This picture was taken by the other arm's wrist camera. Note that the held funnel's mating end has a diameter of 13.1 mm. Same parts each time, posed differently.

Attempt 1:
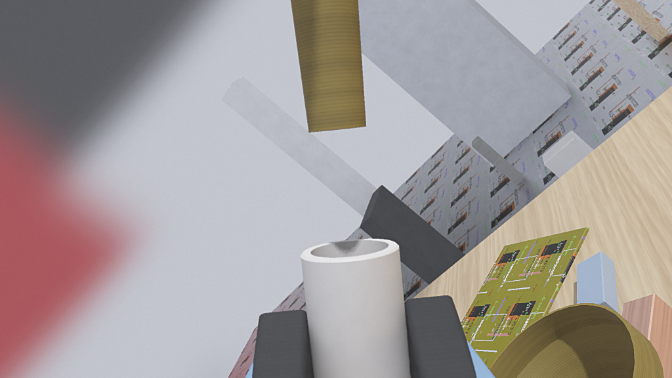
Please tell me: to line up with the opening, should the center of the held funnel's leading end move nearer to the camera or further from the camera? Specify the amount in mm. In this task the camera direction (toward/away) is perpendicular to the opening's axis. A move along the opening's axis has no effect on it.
0.0 mm

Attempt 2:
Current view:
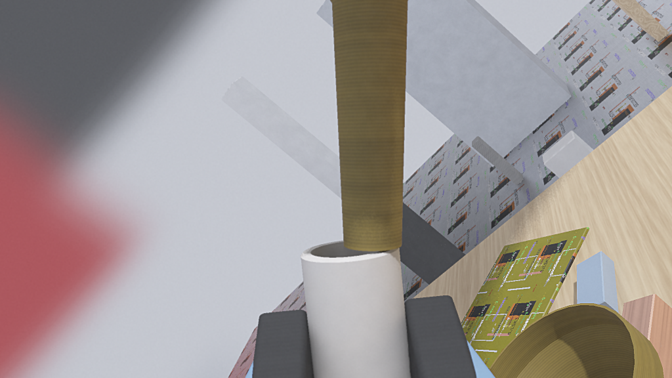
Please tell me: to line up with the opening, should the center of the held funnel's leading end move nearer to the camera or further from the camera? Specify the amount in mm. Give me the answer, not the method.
1.8 mm further

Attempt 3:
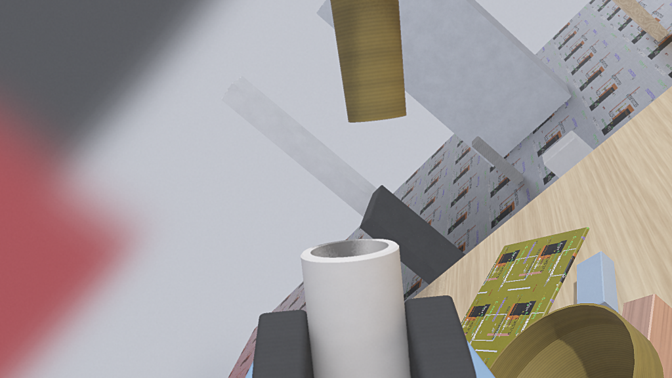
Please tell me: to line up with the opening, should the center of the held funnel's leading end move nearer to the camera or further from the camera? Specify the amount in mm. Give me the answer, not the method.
0.2 mm further

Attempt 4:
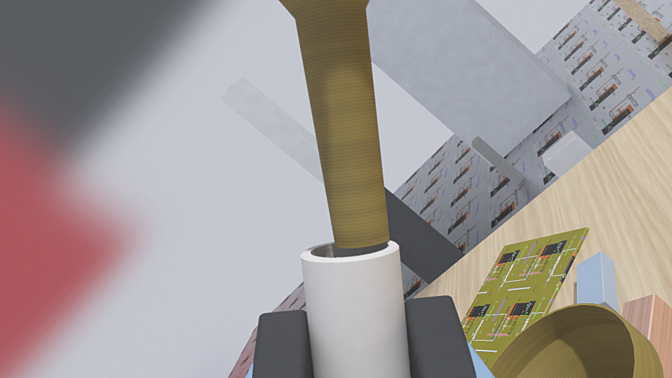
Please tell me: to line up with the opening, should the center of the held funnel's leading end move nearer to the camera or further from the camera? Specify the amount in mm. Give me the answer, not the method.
3.5 mm nearer

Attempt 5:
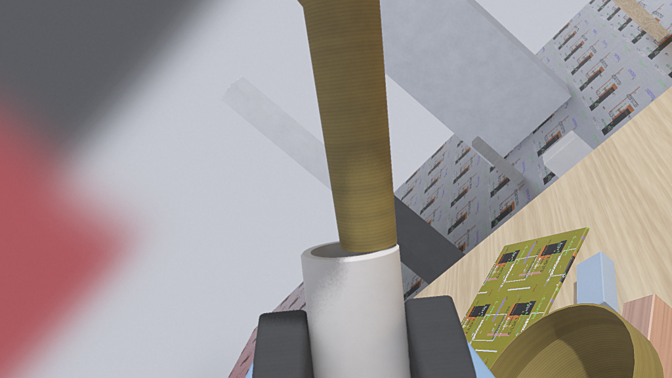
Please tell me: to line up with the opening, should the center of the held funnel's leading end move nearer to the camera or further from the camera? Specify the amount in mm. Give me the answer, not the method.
0.2 mm further

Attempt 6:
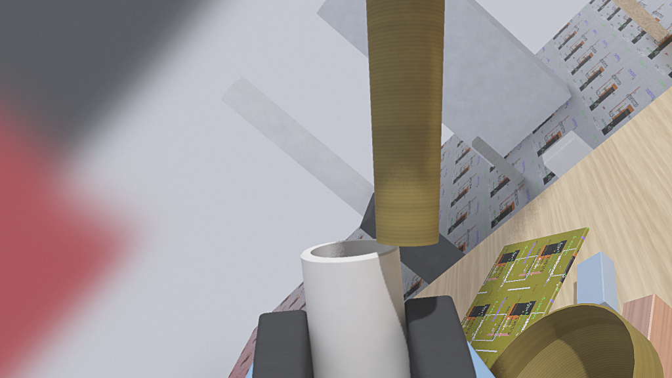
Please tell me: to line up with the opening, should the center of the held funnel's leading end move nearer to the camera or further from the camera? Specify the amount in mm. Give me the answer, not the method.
7.4 mm further

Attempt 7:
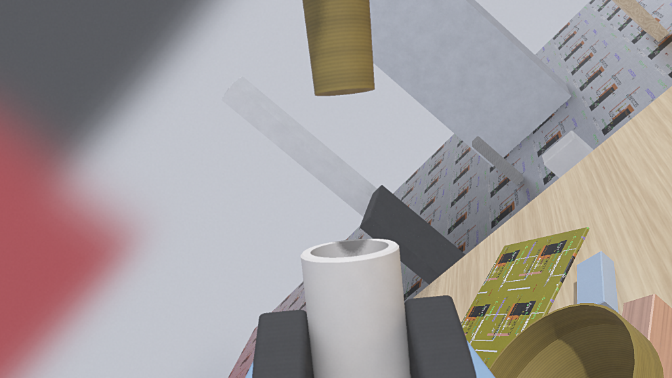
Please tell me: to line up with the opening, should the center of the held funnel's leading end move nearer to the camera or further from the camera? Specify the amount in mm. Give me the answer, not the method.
3.5 mm further
